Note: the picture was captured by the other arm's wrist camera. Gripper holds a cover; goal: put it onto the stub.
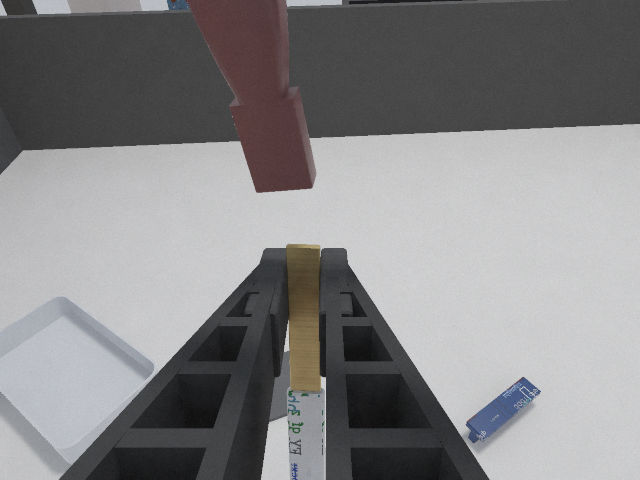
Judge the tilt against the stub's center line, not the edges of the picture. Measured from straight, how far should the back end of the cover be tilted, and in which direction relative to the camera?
16°, away from the camera
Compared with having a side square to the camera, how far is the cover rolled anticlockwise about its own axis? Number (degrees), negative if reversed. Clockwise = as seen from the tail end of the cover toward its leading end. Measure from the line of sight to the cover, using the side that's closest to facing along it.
-19
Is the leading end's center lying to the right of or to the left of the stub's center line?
left
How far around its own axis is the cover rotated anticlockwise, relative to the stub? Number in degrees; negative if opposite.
-5
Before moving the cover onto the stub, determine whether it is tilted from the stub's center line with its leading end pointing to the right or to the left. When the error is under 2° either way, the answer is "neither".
right
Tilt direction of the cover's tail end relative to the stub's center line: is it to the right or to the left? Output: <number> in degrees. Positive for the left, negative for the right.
11
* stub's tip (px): (303, 244)
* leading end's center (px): (286, 183)
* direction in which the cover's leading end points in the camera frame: [0.17, 0.77, 0.61]
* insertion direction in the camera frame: [0.00, 0.93, 0.37]
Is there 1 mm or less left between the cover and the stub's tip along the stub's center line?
no
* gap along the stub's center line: 15.4 mm
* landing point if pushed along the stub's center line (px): (288, 245)
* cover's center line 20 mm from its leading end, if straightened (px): (284, 93)
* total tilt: 19°
